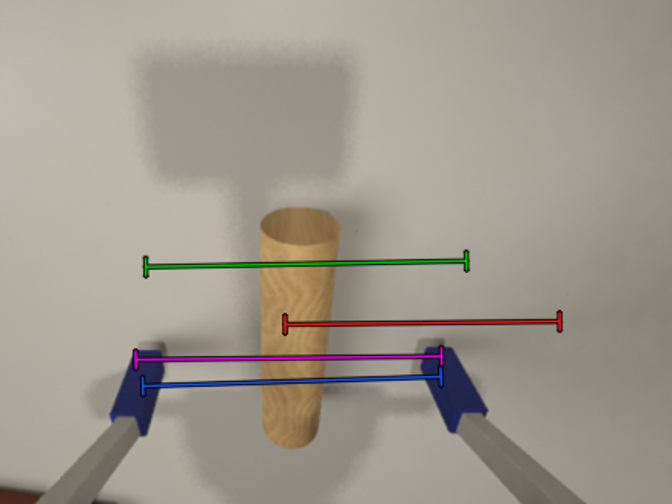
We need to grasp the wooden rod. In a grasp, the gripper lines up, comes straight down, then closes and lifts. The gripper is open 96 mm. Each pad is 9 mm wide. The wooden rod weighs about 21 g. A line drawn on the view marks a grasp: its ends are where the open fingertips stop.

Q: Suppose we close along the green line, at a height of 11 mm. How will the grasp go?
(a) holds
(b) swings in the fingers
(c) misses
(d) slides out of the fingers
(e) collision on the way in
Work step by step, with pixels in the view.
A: Open fingertips: (145, 266) and (466, 260)
Way in: clear.
The fingers overlap it by 11 mm from their tips.
Width at the pads: 22 mm
Once gripped, the pads press on it about 5° from head-on.
Weight: about 21 g
Center of mass: (294, 338), 31 mm horizontally from the middle of where it's gripped
The pads can hold that.
Answer: a
